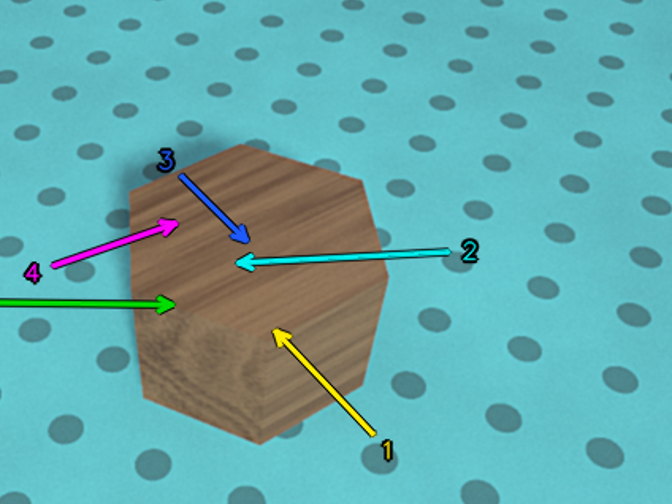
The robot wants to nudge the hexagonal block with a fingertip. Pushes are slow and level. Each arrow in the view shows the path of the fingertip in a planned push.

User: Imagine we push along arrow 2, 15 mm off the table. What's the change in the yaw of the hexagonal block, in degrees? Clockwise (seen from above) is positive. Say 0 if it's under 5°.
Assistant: -41
